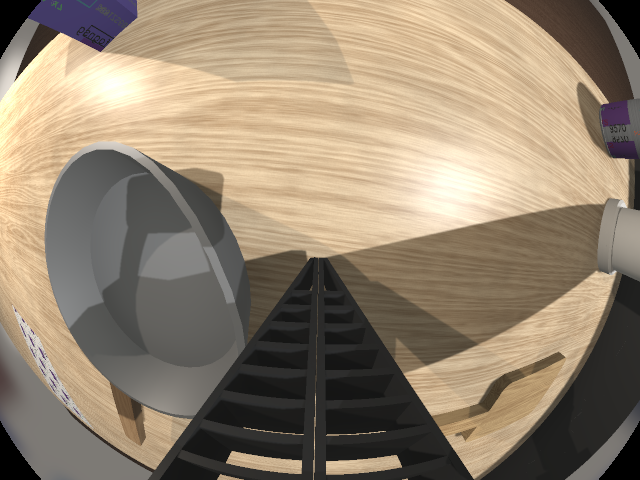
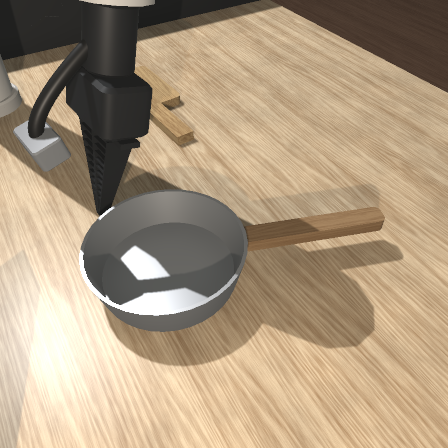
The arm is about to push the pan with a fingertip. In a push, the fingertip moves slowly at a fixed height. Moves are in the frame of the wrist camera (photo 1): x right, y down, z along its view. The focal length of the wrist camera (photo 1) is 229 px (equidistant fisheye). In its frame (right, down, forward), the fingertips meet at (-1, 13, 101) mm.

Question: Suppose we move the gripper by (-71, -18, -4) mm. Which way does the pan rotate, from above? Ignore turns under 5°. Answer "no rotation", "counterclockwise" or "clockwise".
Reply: counterclockwise

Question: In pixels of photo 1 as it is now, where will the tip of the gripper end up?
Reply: (175, 230)
